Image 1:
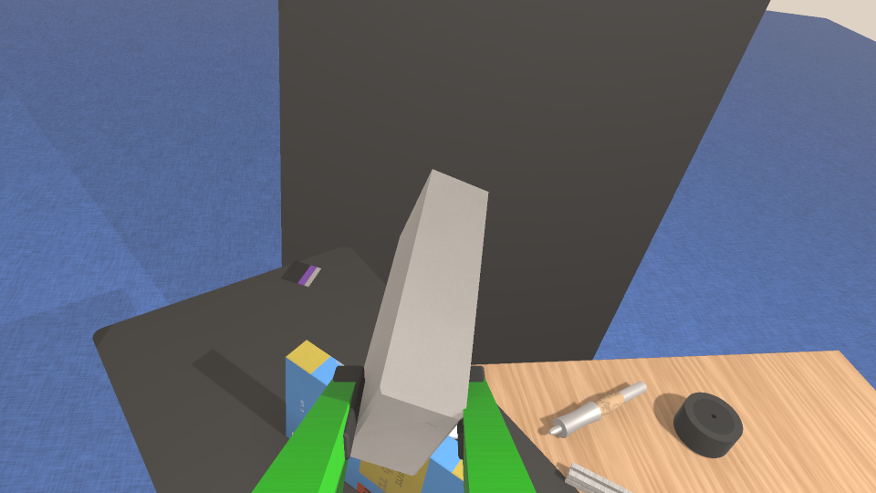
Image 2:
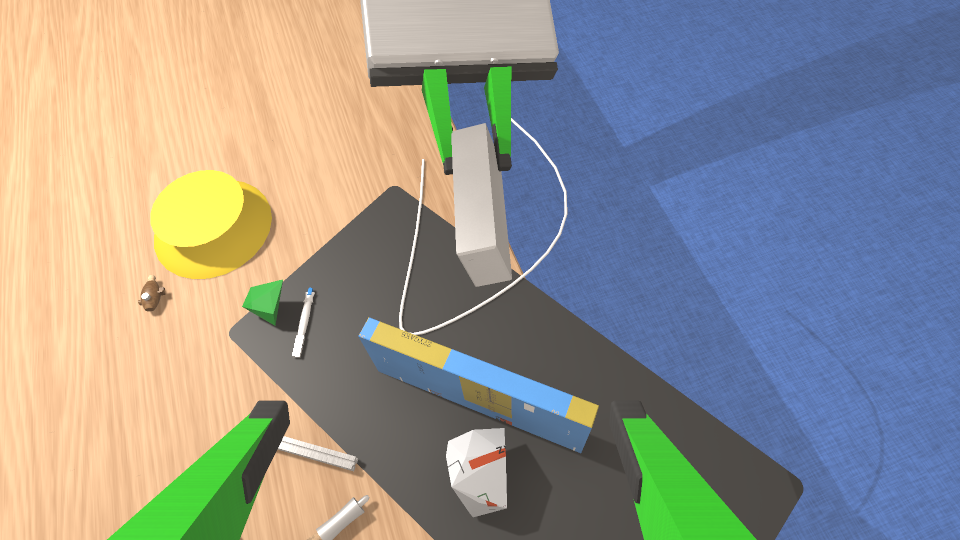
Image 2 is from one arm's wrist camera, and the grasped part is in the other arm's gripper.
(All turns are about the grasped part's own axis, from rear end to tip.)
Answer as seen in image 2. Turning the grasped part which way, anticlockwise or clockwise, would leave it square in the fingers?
Clockwise
